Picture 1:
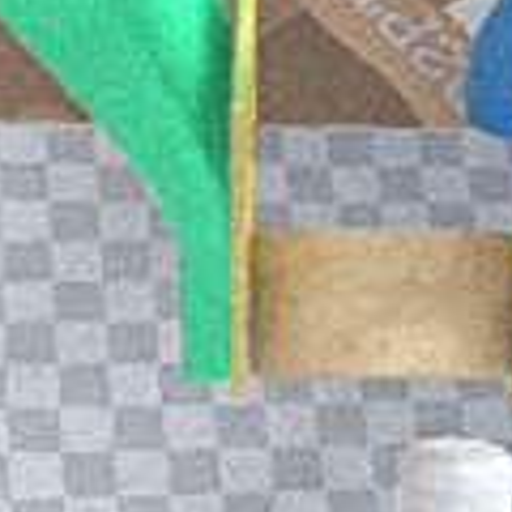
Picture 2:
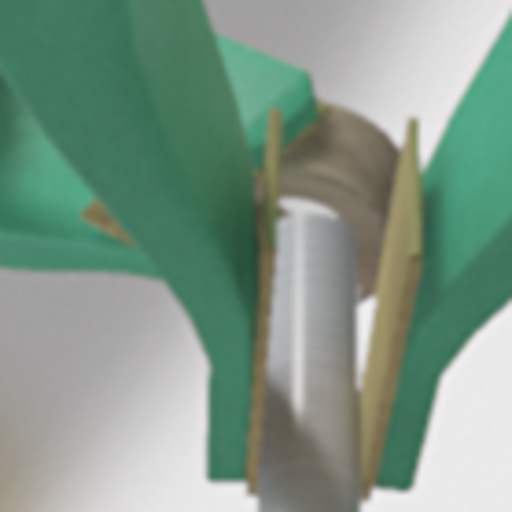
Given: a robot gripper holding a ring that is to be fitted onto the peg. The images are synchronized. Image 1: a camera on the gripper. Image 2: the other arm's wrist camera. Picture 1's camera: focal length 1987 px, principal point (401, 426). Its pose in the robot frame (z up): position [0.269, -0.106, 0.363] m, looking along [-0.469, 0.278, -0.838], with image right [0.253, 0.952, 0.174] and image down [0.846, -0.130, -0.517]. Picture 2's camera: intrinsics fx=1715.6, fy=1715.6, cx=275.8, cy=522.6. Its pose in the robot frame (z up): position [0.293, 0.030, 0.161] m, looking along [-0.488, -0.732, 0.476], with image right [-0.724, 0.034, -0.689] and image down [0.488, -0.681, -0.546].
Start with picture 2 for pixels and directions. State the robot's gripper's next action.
Tilt the ring's back end 12 degrees left, pivoting on its leading end. Shift the ring 1.2 mm right and 6.0 mm closer to the camera. Then slide it straight on.
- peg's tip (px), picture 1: (457, 450)
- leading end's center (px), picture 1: (382, 375)
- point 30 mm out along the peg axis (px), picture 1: (476, 19)
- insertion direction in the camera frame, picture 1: [-0.04, 0.97, 0.24]
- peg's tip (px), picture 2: (310, 241)
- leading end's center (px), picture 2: (297, 246)
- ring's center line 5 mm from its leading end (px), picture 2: (308, 209)
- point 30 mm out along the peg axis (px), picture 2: (311, 31)
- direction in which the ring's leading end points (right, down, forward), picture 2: [-0.22, 0.78, -0.58]
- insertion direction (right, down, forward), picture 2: [-0.02, 0.79, -0.61]
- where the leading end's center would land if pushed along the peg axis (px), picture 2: (296, 290)
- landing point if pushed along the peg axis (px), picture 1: (379, 457)
